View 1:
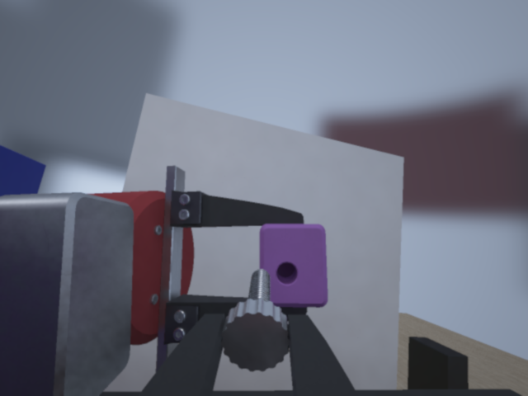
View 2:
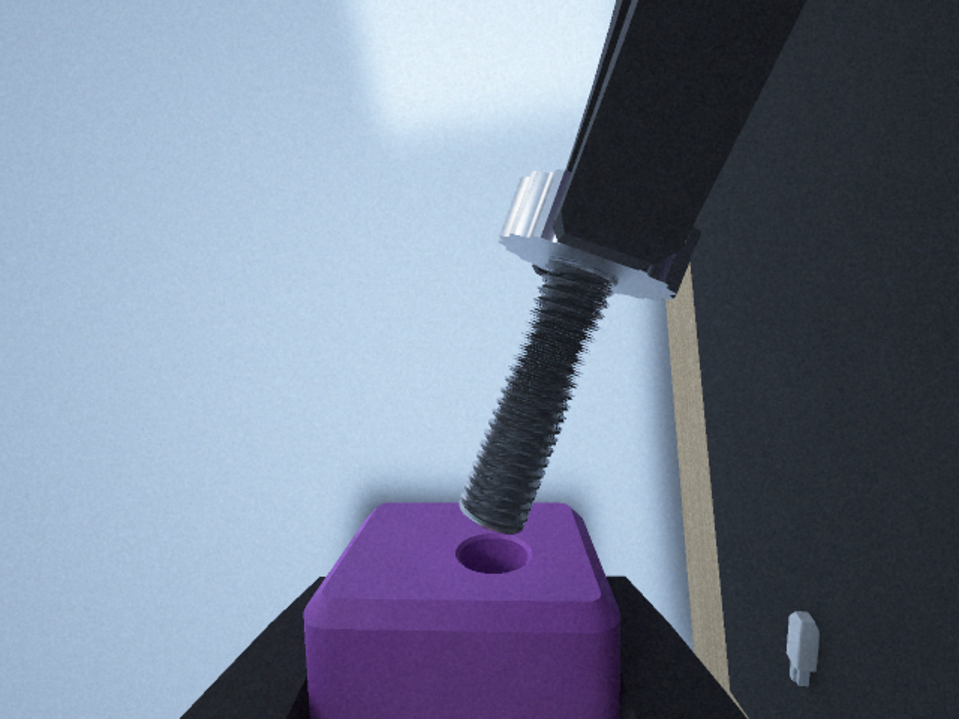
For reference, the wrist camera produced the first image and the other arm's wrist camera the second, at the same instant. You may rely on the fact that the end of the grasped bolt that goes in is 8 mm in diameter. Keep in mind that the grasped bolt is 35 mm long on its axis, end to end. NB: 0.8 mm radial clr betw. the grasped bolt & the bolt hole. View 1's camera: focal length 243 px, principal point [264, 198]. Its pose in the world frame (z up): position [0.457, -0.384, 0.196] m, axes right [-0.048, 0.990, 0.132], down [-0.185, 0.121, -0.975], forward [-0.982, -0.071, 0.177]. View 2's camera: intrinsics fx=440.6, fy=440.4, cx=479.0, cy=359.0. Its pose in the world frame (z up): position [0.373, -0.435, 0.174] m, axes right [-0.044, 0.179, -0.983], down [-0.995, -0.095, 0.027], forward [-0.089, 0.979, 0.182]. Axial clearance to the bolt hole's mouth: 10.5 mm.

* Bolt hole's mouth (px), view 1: [286, 273]
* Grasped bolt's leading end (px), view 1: [260, 277]
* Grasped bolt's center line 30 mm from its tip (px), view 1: [256, 330]
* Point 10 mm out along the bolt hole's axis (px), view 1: [288, 277]
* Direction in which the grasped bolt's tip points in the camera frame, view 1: [0.03, -0.20, 0.98]
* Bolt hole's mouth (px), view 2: [493, 551]
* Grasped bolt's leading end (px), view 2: [490, 515]
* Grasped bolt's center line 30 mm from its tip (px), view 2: [587, 257]
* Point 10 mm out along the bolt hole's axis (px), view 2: [492, 482]
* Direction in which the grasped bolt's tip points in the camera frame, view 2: [-0.34, 0.94, 0.09]
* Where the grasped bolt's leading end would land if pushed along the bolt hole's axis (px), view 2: [492, 604]
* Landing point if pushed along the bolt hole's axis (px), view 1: [262, 273]
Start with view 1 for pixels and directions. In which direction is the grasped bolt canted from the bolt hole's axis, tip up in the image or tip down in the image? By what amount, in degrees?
Up, 21°
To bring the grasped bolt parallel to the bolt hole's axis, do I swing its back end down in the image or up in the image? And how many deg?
Up, 21°
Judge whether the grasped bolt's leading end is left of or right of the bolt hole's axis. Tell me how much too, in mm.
Left, 11.3 mm
